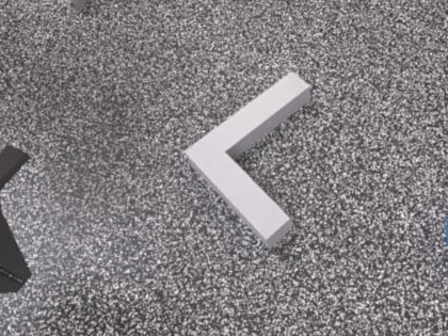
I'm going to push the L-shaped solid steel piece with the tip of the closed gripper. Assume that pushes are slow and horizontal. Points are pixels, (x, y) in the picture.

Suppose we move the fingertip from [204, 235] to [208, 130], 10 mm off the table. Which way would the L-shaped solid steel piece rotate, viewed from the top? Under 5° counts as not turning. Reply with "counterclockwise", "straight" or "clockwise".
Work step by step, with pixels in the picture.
In the picture, it goes mostly up.
The center of mass is at [249, 152].
The push's line passes left of the center of mass.
Pushing up, left of the center of mass, turns it clockwise.
Answer: clockwise
